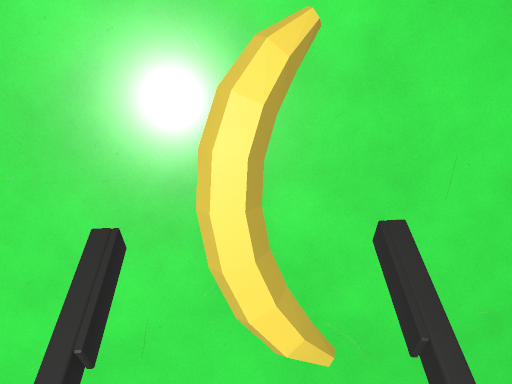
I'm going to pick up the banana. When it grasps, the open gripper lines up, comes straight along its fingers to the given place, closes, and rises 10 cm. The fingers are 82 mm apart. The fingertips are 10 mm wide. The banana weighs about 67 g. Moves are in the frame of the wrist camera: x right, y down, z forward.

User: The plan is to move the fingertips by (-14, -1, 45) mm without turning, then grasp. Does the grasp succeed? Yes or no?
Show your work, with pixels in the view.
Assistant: Open fingertips: (126, 222) and (311, 217)
Their height above the table: 9 mm
Way in: clear.
The fingers overlap it by 23 mm from their tips.
Width at the pads: 28 mm
Once gripped, the pads press on it about 5° from head-on.
Weight: about 67 g
Center of mass: (252, 205)
The pads can hold that.
Answer: Yes
